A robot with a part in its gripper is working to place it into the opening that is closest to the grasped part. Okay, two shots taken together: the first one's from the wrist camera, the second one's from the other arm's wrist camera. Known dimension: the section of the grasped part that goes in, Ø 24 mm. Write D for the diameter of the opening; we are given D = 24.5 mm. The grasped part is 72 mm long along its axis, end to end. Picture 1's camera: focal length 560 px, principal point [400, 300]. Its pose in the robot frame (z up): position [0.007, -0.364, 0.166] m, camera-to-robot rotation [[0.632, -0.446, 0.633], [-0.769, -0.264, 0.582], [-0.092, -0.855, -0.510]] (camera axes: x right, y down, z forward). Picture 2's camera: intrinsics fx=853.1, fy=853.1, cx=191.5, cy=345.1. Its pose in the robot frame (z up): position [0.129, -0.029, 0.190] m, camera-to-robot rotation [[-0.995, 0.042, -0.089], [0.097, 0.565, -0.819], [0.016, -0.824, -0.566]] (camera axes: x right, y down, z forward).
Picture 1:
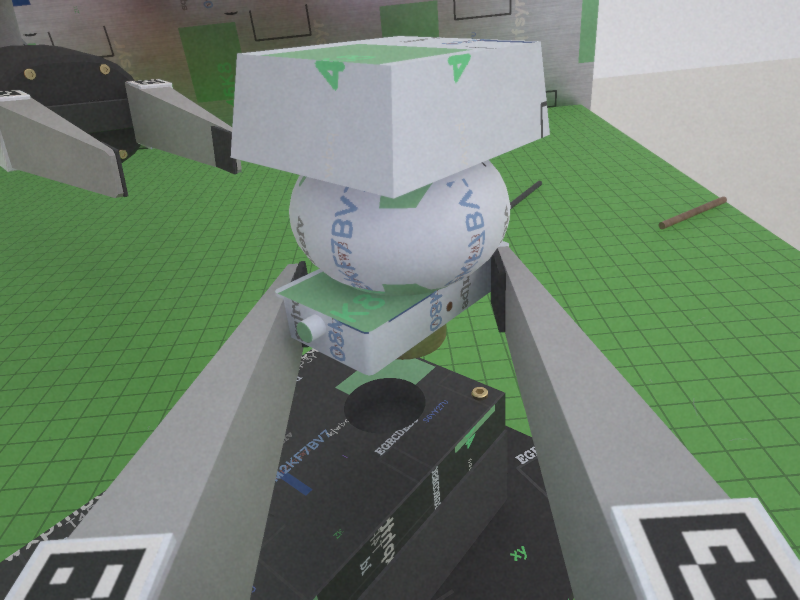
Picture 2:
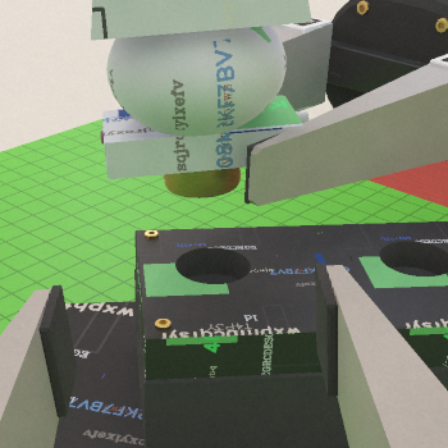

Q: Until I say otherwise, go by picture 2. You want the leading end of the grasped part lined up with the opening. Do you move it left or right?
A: Right
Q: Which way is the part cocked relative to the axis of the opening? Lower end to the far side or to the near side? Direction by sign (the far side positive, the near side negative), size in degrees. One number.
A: -1
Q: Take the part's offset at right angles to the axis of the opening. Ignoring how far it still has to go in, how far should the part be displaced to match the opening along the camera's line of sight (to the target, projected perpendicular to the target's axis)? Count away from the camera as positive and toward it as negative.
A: -6.7 mm
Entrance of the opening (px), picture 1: [384, 403]
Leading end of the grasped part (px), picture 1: [402, 335]
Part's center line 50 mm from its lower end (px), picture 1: [398, 151]
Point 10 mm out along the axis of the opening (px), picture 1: [381, 377]
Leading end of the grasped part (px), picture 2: [202, 183]
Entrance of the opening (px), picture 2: [213, 265]
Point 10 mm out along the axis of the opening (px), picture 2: [214, 237]
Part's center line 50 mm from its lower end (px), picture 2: [193, 17]
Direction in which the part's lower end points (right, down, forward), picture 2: [0.06, 0.84, 0.54]
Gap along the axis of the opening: 2.55 cm
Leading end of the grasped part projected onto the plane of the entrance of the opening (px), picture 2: [200, 255]
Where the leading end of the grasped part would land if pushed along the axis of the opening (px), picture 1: [410, 406]
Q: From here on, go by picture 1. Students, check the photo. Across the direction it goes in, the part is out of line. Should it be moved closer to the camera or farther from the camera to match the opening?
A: Farther
